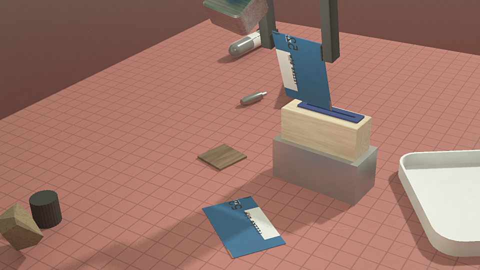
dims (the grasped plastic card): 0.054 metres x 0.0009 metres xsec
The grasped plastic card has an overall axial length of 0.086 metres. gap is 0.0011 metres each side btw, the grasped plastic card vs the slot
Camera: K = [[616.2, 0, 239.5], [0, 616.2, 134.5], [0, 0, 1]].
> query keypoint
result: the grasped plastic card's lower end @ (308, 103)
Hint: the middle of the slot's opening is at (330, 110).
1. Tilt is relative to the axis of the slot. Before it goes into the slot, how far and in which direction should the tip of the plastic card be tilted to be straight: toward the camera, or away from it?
20° toward the camera
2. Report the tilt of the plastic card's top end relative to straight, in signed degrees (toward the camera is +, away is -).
+20°
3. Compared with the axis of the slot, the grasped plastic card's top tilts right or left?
left
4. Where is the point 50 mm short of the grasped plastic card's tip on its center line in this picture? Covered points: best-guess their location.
(301, 66)
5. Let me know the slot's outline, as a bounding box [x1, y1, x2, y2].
[305, 103, 355, 117]
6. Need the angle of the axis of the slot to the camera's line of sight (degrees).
64 degrees
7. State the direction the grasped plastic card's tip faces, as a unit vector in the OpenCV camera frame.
[0.21, 0.66, 0.72]
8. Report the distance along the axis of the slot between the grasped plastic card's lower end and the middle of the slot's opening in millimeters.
8.5 mm
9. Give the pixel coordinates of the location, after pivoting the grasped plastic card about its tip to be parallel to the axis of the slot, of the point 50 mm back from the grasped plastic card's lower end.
(310, 56)
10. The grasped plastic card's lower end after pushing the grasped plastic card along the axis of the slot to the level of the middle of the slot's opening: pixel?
(308, 110)
